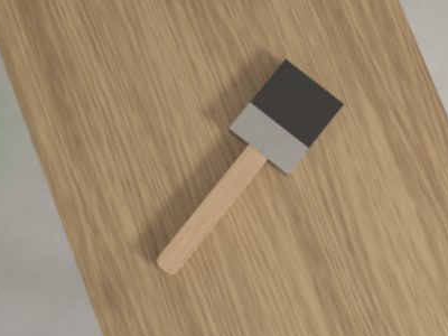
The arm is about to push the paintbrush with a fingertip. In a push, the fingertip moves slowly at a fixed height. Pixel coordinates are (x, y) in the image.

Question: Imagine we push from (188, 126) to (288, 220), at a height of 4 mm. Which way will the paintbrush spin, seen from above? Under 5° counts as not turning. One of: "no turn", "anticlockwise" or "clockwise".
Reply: anticlockwise
